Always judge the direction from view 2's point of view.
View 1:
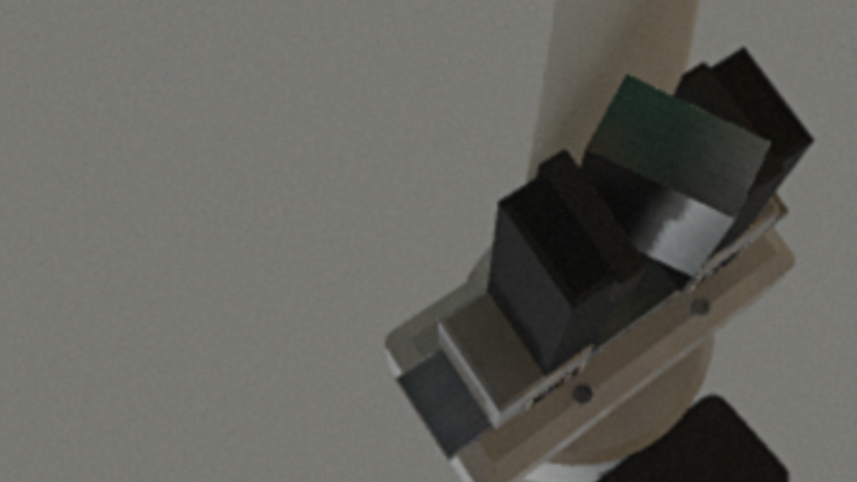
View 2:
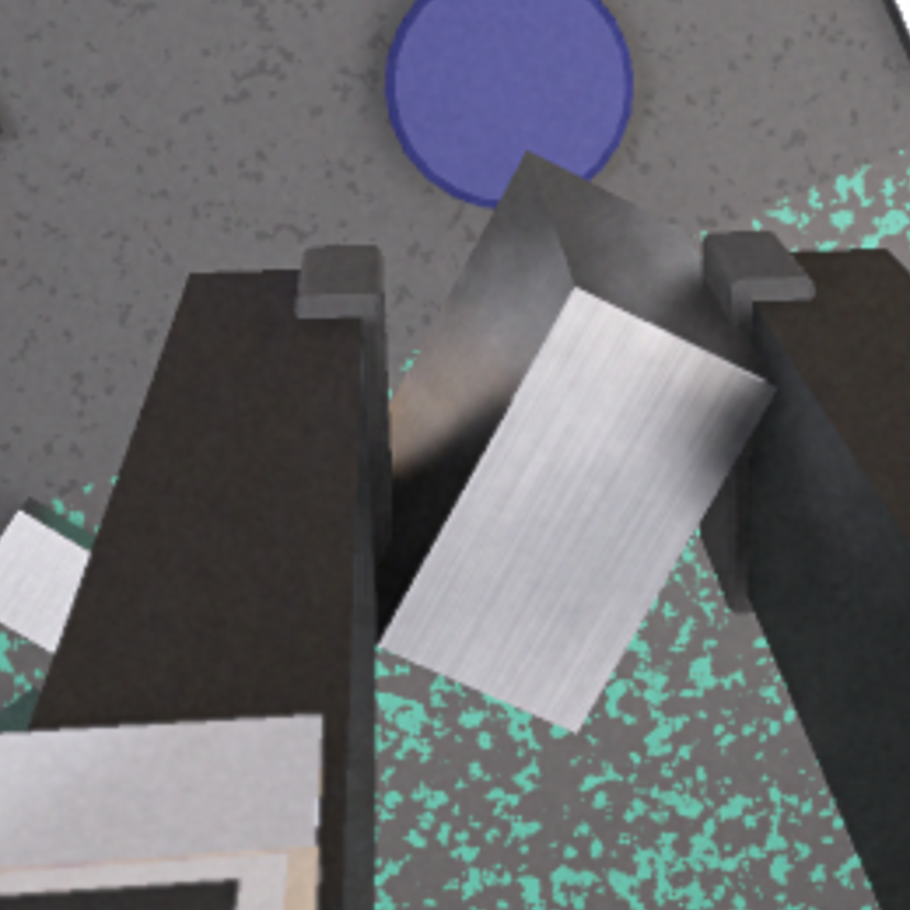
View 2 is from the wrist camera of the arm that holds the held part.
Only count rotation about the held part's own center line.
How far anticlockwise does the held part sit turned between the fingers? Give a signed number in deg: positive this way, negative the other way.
-29.2
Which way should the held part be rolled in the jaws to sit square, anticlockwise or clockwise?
Anticlockwise
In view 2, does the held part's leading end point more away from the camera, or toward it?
Away
